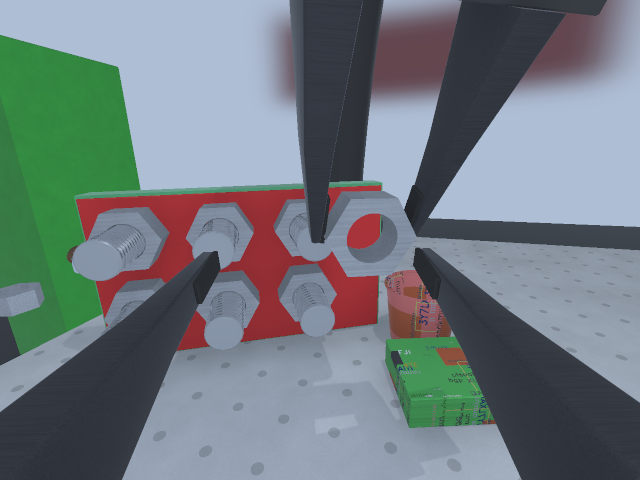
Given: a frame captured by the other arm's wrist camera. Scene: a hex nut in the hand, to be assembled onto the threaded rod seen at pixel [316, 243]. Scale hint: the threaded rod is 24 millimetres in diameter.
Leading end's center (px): [360, 227]
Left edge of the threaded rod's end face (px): [298, 244]
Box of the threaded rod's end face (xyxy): [298, 226, 333, 260]
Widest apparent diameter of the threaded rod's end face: 36 px
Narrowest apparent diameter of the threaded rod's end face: 34 px
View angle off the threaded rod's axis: 20°
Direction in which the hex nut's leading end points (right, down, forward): [-0.14, -0.31, 0.94]
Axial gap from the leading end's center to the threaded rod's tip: 2.2 cm
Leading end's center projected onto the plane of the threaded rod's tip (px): [348, 218]
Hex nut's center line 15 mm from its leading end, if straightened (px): [370, 233]
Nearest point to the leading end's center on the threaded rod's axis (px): [324, 255]

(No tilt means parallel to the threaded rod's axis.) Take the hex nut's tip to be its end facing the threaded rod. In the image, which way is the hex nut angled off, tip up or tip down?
Tip up

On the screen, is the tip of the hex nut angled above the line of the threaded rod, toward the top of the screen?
Yes

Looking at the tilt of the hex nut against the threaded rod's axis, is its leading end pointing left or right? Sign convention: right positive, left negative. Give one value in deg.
3

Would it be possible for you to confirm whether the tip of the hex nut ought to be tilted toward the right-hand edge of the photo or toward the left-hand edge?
It ought to be tilted toward the left-hand edge.

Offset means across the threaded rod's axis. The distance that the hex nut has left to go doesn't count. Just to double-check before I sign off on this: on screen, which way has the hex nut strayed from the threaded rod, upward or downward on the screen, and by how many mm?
Upward, 14 mm

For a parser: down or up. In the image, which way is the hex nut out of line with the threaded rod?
up

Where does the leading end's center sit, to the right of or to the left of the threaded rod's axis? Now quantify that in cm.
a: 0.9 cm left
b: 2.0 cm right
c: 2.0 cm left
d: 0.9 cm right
b
